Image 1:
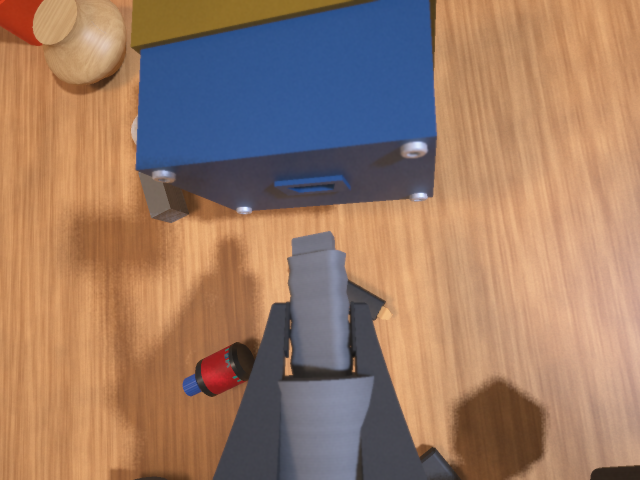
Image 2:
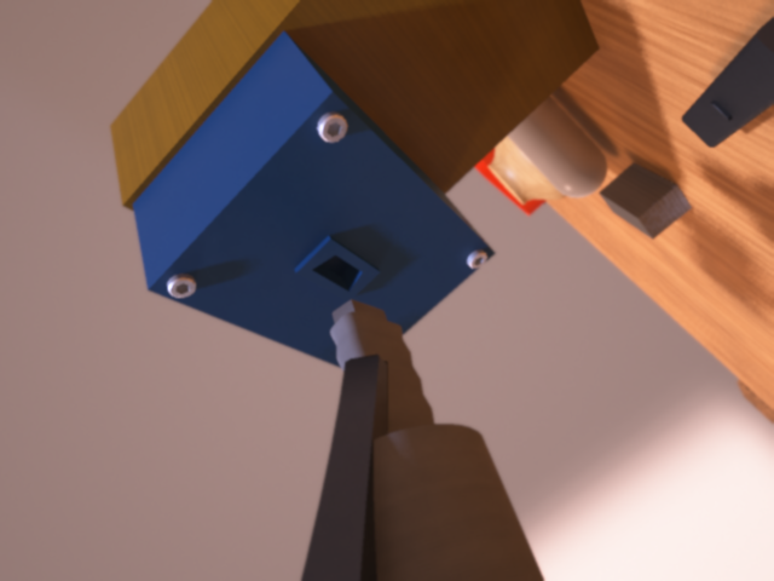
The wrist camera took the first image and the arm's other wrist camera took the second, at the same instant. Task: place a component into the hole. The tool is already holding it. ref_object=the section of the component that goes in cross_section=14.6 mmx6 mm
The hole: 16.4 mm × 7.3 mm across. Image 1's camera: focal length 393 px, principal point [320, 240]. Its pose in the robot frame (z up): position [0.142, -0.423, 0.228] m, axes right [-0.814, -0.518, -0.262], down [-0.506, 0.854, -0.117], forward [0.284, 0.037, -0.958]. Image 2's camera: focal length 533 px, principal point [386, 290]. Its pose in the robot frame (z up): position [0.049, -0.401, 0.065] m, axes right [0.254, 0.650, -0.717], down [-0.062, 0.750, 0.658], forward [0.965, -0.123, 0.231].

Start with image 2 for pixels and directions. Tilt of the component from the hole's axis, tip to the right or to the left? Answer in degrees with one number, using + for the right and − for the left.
+8

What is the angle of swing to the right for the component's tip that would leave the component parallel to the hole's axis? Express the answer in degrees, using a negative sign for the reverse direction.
-8

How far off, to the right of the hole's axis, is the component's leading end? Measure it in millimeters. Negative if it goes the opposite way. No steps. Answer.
-0.1

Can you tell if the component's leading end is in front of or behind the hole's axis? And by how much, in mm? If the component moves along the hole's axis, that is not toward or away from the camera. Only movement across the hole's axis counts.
0.4 mm in front

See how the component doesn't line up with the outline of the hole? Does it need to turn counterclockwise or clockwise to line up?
clockwise

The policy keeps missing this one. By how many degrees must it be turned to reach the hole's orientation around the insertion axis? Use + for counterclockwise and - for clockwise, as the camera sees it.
-13°
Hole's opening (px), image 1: [313, 188]
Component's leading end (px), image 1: [315, 236]
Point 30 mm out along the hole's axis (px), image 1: [314, 279]
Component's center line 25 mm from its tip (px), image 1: [319, 314]
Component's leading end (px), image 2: [360, 311]
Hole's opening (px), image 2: [340, 272]
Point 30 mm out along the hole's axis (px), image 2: [382, 351]
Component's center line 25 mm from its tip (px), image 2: [386, 391]
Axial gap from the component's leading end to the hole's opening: 16.1 mm
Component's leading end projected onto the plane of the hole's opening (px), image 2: [339, 272]
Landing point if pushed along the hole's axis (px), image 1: [314, 188]

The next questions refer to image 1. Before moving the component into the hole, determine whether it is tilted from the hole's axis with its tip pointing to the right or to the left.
Left

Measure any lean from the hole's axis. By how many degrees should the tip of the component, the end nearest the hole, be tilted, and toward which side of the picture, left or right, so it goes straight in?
2° to the right

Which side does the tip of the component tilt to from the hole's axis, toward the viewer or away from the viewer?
Away

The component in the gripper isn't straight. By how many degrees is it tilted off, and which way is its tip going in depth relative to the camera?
8°, tip away from the camera
